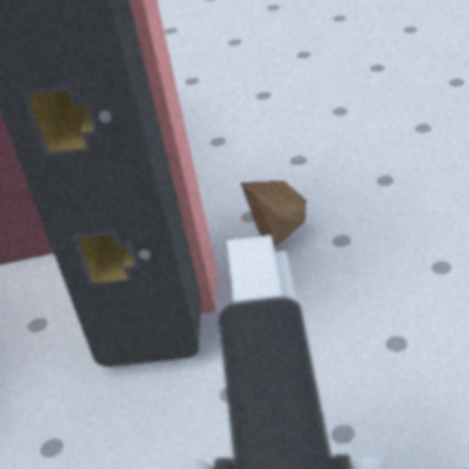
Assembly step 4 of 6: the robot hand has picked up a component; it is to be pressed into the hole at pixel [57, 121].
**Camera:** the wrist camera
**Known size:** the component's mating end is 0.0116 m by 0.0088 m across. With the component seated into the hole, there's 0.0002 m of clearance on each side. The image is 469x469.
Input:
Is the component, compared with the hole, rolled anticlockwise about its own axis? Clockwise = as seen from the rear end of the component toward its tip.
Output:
No

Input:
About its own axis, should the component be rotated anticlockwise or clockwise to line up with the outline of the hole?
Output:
Anticlockwise

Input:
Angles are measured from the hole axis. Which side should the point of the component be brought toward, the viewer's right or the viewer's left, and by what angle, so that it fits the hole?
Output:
The viewer's right, 5°

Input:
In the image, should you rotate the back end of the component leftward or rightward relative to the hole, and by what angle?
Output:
Leftward, 5°

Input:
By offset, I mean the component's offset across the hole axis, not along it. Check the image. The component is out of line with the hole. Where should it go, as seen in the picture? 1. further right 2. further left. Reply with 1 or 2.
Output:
2

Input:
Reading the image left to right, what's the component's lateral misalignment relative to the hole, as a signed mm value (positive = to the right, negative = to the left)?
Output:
+33.9 mm
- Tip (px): [251, 265]
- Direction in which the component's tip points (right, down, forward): [-0.17, -0.64, 0.75]
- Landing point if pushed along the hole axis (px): [249, 143]
